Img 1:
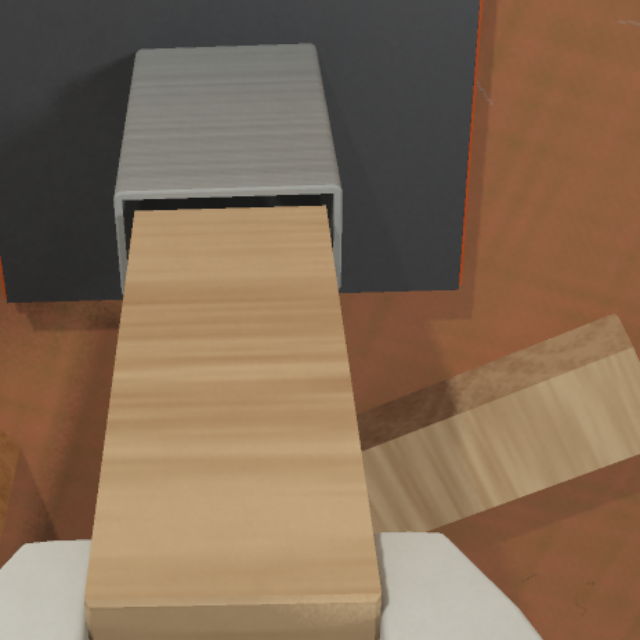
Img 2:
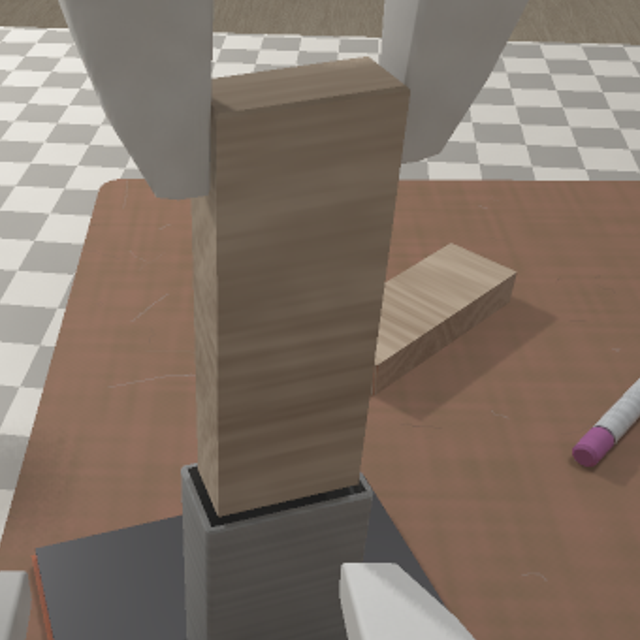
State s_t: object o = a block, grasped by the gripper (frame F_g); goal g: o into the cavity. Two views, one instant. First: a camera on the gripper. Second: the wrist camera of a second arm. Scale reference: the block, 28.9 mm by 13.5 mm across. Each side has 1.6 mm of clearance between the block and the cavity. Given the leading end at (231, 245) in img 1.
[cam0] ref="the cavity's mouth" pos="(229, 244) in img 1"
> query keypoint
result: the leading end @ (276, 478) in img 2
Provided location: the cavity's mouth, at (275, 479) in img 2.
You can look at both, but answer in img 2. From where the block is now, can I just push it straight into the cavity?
Yes. It's lined up and straight, so slide it straight in.
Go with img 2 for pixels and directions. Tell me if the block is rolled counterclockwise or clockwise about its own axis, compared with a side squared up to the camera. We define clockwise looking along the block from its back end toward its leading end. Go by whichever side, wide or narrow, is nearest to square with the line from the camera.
counterclockwise
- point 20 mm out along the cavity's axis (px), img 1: (230, 315)
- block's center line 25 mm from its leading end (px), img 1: (232, 336)
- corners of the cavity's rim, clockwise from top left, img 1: (121, 200), (334, 193), (332, 287), (129, 293)
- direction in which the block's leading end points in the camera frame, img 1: [0.01, -0.51, 0.86]
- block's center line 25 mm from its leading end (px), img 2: (281, 382)
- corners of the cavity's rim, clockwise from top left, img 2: (187, 468), (333, 436), (367, 491), (211, 527)
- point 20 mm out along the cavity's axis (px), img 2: (279, 403)
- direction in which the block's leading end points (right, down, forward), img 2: [0.04, 0.77, 0.63]
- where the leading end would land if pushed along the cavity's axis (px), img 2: (276, 479)
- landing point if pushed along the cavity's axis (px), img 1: (231, 244)
